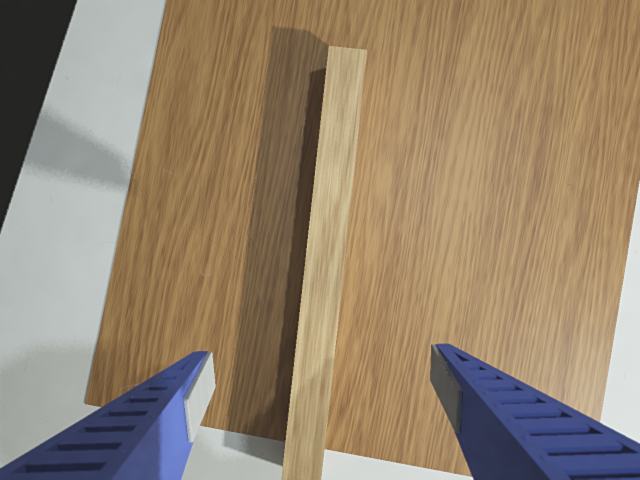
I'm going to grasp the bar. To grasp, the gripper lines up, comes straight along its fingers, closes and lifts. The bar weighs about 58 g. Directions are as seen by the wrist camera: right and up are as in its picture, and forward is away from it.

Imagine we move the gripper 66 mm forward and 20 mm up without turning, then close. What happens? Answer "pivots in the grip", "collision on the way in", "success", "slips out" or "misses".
misses

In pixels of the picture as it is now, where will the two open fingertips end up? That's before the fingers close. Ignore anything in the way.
[251, 281] and [393, 276]

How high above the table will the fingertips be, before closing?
31 mm

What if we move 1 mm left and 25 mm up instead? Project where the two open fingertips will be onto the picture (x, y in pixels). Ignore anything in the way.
[211, 287] and [427, 281]

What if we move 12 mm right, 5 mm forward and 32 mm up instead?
[256, 262] and [463, 256]

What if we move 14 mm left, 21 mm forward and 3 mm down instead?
[188, 357] and [373, 352]
